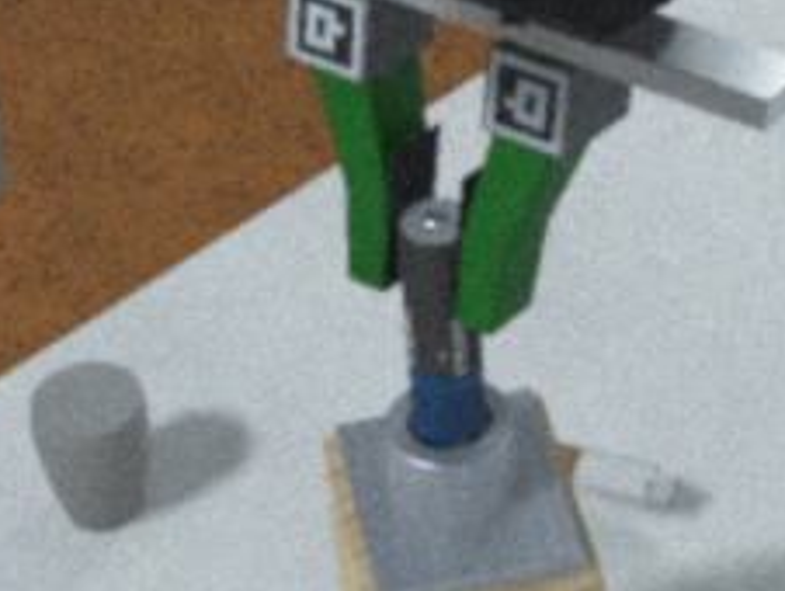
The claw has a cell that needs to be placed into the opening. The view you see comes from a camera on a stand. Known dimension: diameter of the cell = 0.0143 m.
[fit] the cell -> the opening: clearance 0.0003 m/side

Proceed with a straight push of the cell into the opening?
Yes. It's lined up and straight, so guide it straight in.

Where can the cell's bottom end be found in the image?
(449, 419)

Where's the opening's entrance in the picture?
(449, 419)

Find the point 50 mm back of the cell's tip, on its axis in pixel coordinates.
(436, 221)

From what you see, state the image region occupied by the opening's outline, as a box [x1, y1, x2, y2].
[411, 392, 488, 447]

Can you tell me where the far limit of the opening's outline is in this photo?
(447, 392)

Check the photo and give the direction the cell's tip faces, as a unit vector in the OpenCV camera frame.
[-0.02, 0.79, 0.61]

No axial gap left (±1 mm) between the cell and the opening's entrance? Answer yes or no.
yes

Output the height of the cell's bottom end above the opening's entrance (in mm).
0.2 mm

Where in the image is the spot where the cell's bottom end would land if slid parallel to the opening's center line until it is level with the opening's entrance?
(449, 419)

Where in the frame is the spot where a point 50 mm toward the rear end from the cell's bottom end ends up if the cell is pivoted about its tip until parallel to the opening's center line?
(435, 222)
